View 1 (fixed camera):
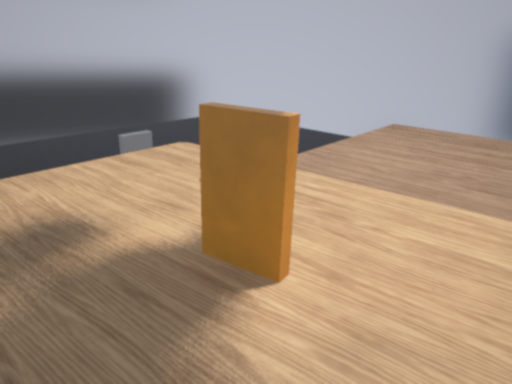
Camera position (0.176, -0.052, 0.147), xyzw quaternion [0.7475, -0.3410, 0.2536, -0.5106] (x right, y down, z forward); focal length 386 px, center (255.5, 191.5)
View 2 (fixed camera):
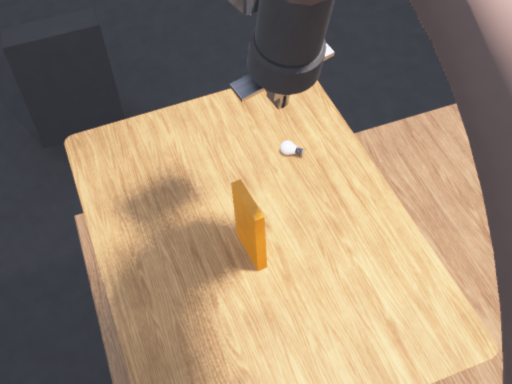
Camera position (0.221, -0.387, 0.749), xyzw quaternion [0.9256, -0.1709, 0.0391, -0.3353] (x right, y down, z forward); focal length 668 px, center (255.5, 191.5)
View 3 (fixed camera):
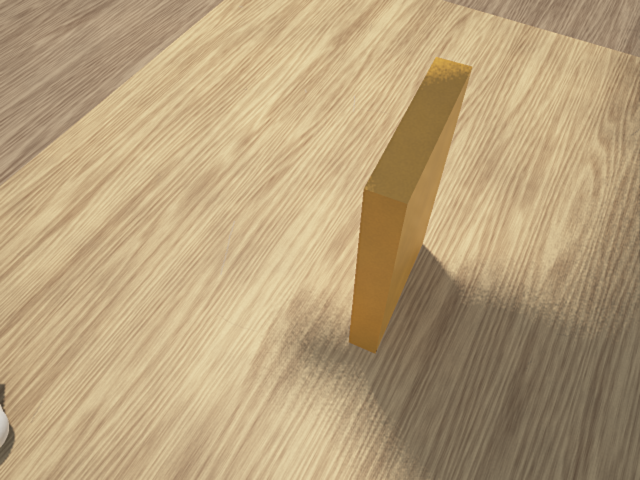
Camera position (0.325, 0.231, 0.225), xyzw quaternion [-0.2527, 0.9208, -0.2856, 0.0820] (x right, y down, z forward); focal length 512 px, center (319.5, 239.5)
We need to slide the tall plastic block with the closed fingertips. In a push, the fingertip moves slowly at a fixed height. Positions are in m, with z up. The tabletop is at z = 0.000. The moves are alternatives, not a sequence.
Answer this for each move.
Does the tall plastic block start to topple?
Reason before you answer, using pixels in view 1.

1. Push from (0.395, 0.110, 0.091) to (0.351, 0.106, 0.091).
Center of mass: (245, 191)
Path: (274, 132) to (237, 143)
The push is 0.091 m up, and the edge of the base is 0.007 m past the center of mass.
Tipping takes table friction over about 0.1, and most tables have more.
Answer: Yes.

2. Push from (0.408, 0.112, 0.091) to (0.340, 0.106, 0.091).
Center of mass: (245, 191)
Path: (283, 129) to (225, 146)
The push is 0.091 m up, and the edge of the base is 0.007 m past the center of mass.
Tipping takes table friction over about 0.1, and most tables have more.
Answer: Yes.
